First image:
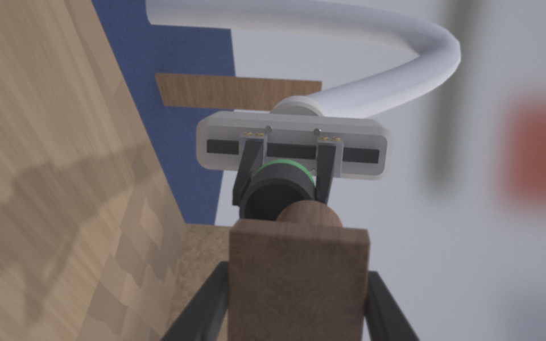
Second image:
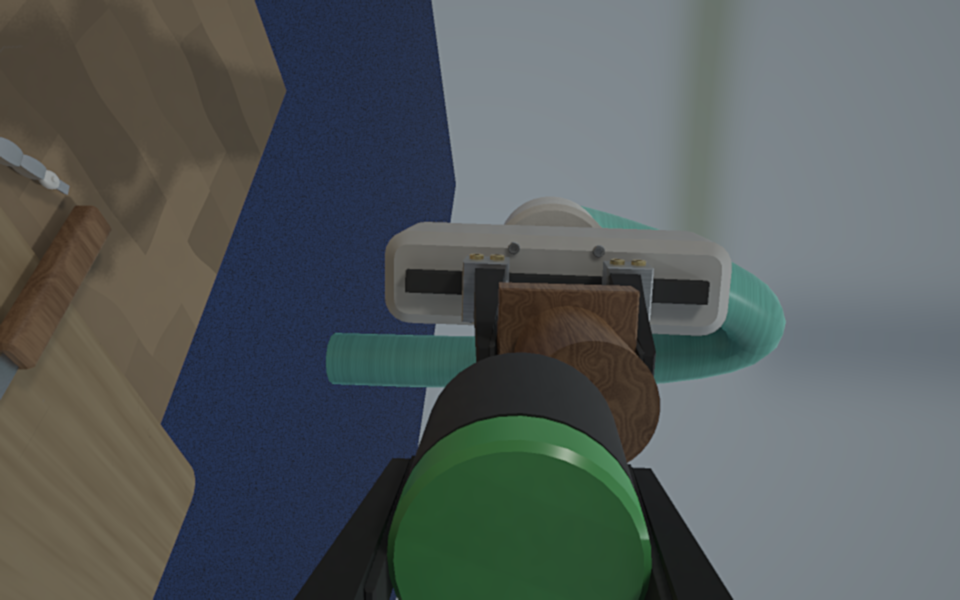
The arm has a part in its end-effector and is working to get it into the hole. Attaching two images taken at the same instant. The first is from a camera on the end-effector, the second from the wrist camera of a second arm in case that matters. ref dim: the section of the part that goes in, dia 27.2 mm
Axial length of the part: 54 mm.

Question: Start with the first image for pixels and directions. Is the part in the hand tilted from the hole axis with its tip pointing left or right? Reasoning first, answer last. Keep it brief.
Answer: Tip at (308, 234)
50 mm back along its center line: (295, 296)
If it were straight, that would be at (306, 311)
The difference has a component of 12.5 px left
At about 3.79 px/mm, that's 12.5 / 3.79 = 3.3 mm
Its tail end leans asin(3.3 / 50) = 4° that way, so its tip points right
=> Right
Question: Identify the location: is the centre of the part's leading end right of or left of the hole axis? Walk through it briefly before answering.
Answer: Tip at (308, 234), hole at (276, 215)
Gap along the axis ≈ 17.1 mm
Pushed straight in, it lands at (308, 217)
Its miss has a component of 32.0 px right
Scale that way ≈ 2.33 px/mm
Offset = 32.0 / 2.33 = 13.7 mm
=> Right
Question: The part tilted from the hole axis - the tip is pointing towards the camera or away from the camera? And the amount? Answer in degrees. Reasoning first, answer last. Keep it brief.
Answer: Tip at (308, 234)
50 mm back along its center line: (295, 296)
If it were straight, that would be at (306, 311)
The difference has a component of 12.7 px towards the camera
At about 3.31 px/mm, that's 12.7 / 3.31 = 3.8 mm
Its tail end leans asin(3.8 / 50) = 4° that way, so its tip points away from the camera
=> Away, 4 degrees
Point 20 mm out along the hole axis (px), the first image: (272, 234)
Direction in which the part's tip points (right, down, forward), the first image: [0.15, -0.17, 0.97]
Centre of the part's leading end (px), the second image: (591, 408)
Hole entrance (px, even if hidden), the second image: (520, 443)
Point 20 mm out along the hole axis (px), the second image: (521, 401)
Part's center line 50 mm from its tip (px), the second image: (563, 351)
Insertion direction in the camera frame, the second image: [-0.07, 0.23, -0.97]
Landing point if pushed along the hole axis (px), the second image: (600, 445)
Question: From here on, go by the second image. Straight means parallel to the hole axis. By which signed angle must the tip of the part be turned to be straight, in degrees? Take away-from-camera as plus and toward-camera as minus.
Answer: +4°
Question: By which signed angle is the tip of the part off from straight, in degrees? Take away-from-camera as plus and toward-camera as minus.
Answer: -4°
